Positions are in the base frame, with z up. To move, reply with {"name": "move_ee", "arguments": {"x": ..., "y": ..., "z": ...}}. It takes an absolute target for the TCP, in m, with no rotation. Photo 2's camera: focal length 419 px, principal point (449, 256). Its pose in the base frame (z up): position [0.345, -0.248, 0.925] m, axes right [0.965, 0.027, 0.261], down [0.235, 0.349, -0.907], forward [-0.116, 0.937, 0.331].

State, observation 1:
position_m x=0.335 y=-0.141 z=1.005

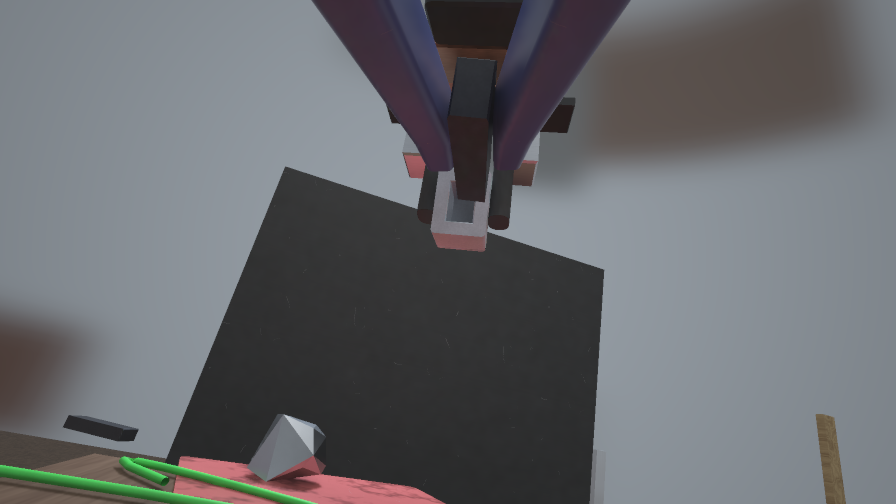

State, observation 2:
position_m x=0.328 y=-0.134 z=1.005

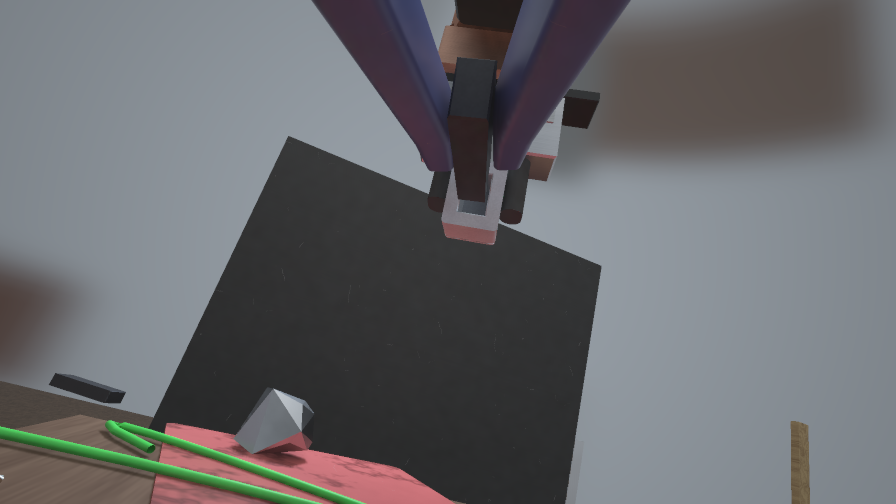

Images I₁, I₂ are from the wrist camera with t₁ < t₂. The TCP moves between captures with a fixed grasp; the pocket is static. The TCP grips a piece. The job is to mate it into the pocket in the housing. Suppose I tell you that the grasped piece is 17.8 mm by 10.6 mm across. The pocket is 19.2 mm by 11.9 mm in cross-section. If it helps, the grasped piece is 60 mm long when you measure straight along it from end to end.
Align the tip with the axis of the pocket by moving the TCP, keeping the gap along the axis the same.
{"name": "move_ee", "arguments": {"x": 0.328, "y": -0.134, "z": 1.007}}
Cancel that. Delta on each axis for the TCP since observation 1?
x=-0.007 y=0.007 z=0.000
